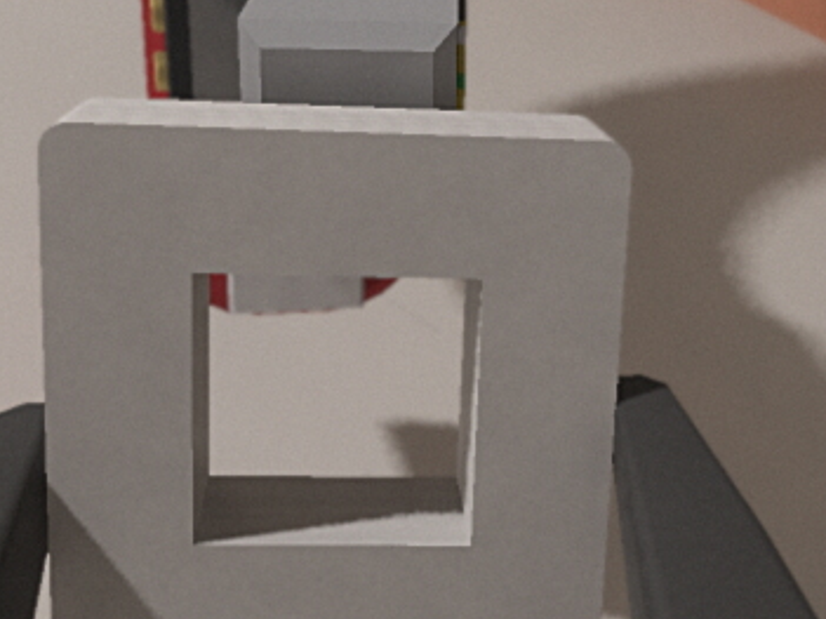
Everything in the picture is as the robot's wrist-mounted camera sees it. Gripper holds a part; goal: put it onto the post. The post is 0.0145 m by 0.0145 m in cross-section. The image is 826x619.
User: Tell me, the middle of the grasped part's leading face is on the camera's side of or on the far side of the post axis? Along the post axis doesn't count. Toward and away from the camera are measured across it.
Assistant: Far side
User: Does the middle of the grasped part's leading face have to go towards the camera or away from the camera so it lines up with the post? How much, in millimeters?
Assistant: Towards, 14.0 mm
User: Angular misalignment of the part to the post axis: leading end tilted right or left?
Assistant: Left
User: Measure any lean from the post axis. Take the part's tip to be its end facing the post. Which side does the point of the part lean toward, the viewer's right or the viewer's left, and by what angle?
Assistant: The viewer's left, 2°
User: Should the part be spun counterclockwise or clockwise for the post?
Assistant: Counterclockwise
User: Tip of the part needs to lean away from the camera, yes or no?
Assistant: No
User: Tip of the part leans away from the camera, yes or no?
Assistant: Yes
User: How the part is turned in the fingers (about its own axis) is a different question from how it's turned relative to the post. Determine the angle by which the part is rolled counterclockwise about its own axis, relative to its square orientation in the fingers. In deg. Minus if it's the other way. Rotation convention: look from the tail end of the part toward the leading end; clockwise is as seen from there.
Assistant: -5
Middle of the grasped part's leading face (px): [336, 357]
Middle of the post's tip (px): [347, 133]
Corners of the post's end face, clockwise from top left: [259, 47], [433, 51], [431, 214], [265, 211]
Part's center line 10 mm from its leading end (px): [336, 403]
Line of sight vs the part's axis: 16°
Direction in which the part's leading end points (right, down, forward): [-0.11, -0.25, 0.96]
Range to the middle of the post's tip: 10.5 cm
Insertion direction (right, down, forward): [-0.04, -0.40, 0.92]
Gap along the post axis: 5.3 mm
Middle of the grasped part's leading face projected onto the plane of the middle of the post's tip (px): [341, 326]
